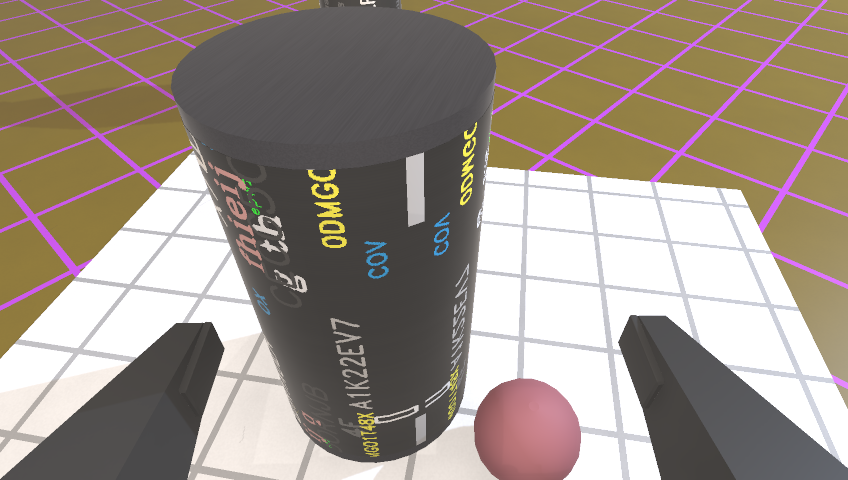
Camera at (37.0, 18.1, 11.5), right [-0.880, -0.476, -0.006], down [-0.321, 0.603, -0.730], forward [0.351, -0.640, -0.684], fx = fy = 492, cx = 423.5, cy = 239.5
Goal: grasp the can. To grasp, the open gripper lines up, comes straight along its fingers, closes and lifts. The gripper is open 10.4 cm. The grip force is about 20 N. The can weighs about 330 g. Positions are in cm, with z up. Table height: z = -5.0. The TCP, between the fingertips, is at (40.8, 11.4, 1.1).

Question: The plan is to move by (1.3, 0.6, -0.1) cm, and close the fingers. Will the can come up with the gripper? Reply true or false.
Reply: false

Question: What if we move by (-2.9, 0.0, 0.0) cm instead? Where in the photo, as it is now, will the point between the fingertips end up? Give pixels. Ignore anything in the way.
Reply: (530, 379)

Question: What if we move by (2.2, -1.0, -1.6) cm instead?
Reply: (375, 311)
